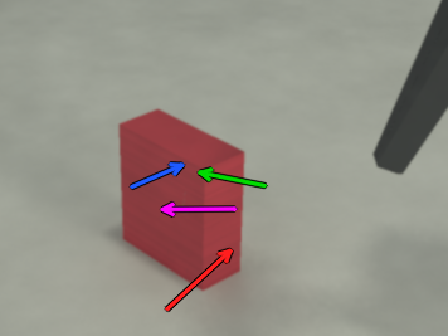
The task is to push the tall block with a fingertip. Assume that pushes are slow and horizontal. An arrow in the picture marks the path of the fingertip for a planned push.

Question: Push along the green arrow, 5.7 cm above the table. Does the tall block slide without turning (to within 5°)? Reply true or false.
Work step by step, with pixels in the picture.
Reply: The push goes from (264, 185) to (200, 172).
In the picture, it goes mostly left.
The center of mass is at (180, 198). Projected to the push's height, it's at (180, 157).
The push's line passes below the center of mass.
Pushing left, below the center of mass, turns it clockwise.
Answer: false
